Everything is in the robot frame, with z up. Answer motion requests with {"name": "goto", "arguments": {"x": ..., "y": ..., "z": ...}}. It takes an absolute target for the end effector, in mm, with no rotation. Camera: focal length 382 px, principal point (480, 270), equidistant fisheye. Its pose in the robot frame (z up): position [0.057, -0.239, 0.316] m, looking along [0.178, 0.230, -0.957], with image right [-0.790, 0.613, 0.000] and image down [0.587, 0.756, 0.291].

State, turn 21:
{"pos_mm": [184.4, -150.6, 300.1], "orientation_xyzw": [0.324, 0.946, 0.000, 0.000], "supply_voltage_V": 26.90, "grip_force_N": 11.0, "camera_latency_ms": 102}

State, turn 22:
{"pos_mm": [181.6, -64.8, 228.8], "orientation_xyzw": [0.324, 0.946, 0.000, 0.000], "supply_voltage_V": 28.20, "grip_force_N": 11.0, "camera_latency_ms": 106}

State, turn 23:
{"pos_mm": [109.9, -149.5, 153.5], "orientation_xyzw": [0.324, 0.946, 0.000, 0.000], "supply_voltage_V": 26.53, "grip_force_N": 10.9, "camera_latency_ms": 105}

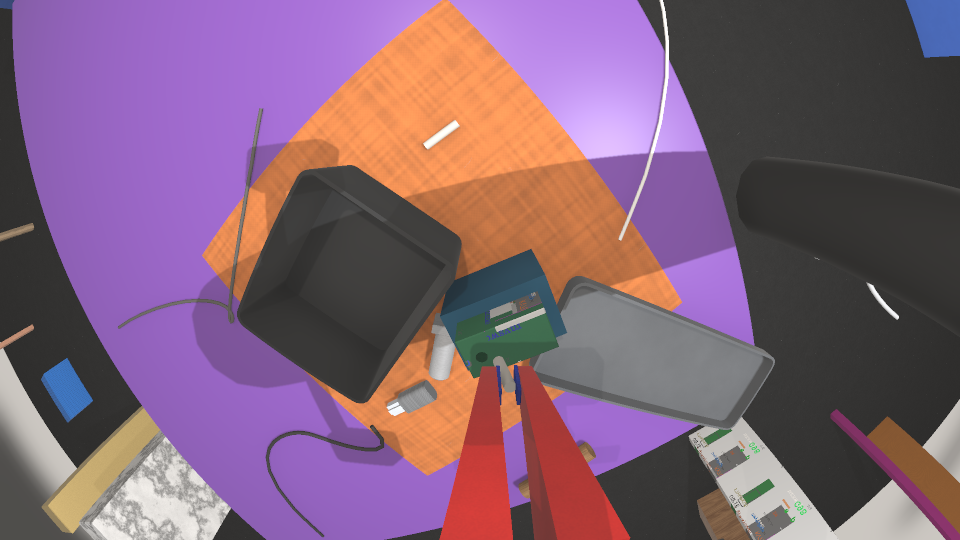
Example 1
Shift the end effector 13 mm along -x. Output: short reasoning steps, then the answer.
Now at [109.9, -149.5, 153.5]
Move by [-13.0, 0.0, 0.0]
x: 109.9 - 13.0 = 96.9
y: -149.5 + 0.0 = -149.5
z: 153.5 + 0.0 = 153.5
So: {"name": "goto", "arguments": {"x": 96.9, "y": -149.5, "z": 153.5}}
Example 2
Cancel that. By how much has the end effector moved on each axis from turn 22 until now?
[-71.7, -84.7, -75.3]
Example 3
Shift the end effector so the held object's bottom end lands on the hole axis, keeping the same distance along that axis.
{"name": "goto", "arguments": {"x": 119.1, "y": -152.1, "z": 153.5}}
